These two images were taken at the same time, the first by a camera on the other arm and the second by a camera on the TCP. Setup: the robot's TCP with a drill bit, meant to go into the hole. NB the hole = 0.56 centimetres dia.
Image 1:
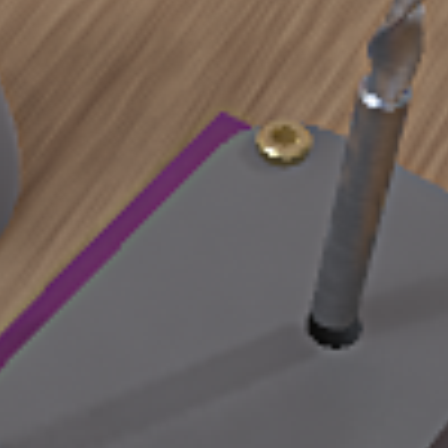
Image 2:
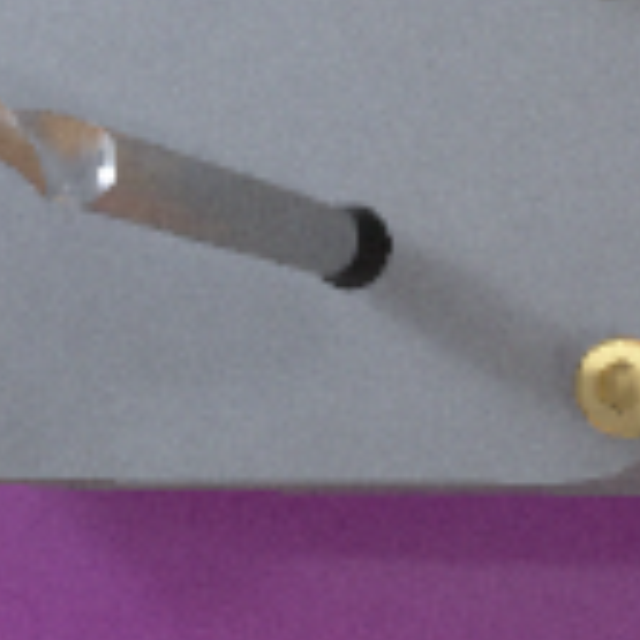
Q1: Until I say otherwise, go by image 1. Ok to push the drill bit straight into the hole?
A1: Yes. It's lined up and straight, so guide it straight in.
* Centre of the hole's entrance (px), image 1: [333, 326]
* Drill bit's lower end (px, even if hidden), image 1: [333, 313]
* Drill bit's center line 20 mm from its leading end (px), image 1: [365, 177]
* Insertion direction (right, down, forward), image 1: [0.01, 0.60, 0.80]
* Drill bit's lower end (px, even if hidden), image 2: [326, 240]
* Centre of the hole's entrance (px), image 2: [349, 246]
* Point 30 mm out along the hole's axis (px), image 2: [120, 175]
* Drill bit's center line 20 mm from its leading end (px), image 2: [177, 194]
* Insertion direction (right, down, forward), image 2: [0.59, 0.20, 0.78]
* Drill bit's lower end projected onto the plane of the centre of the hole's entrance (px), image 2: [342, 245]
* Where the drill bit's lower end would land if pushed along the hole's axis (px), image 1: [330, 328]
